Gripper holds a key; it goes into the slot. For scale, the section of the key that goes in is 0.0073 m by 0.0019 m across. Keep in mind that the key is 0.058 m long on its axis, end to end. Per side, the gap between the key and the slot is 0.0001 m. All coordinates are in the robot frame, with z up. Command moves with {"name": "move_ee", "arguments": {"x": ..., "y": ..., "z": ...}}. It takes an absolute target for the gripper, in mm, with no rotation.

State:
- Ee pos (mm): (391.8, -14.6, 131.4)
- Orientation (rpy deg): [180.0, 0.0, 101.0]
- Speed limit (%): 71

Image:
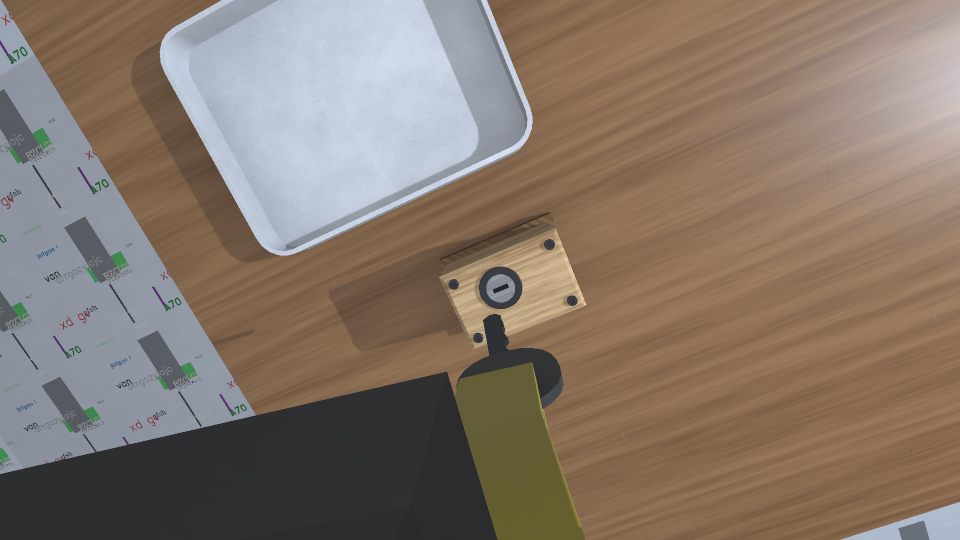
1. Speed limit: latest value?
71%
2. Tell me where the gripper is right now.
(391.8, -14.6, 131.4)
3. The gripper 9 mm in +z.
{"name": "move_ee", "arguments": {"x": 391.8, "y": -14.6, "z": 140.4}}
